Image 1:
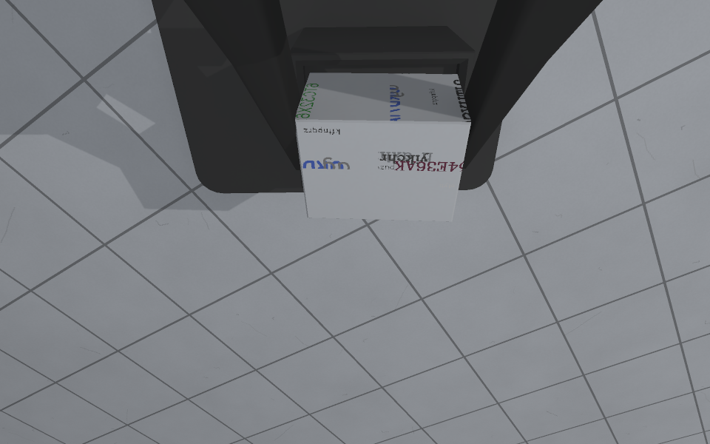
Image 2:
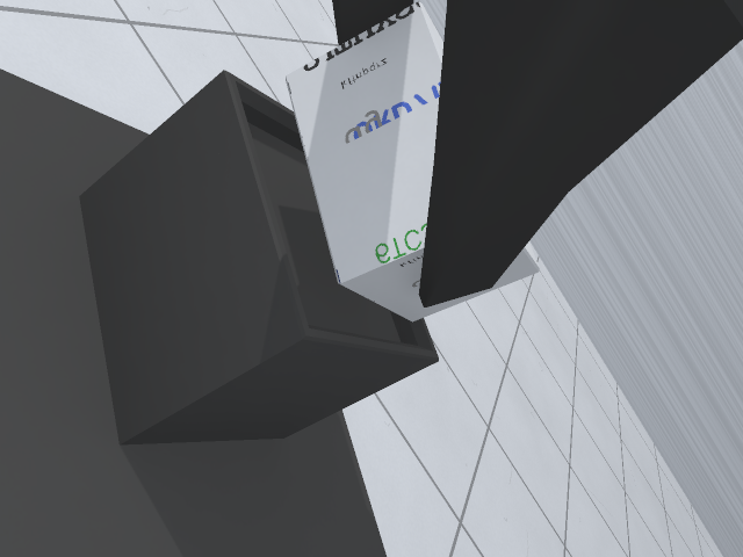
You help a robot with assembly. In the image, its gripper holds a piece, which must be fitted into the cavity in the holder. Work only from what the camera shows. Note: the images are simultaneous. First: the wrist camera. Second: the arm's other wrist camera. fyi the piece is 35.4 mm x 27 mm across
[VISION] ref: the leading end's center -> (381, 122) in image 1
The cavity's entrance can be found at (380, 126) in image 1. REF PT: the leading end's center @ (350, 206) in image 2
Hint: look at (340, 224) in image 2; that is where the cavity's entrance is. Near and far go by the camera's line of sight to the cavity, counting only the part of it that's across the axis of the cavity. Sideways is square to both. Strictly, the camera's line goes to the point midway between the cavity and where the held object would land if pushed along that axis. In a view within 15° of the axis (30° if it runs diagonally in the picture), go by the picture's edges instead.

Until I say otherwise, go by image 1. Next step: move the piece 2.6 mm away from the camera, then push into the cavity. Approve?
Not yet. Tilt the piece's tail end 5 degrees right and 8 degrees toward the camera, pivoting on its leading end. Then make that move, and guide it straight in.
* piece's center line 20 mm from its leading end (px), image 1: (380, 167)
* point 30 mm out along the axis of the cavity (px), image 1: (388, 178)
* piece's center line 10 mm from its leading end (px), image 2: (405, 180)
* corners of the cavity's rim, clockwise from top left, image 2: (245, 92), (358, 160), (425, 341), (313, 318)
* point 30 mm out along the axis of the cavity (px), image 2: (494, 122)
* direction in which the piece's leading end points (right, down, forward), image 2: [-0.88, 0.37, 0.30]
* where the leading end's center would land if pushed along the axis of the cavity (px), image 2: (330, 219)
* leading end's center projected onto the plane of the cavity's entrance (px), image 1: (380, 117)
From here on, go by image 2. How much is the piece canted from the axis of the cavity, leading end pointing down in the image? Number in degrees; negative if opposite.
-8
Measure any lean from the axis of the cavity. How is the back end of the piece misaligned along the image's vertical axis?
Tilted down
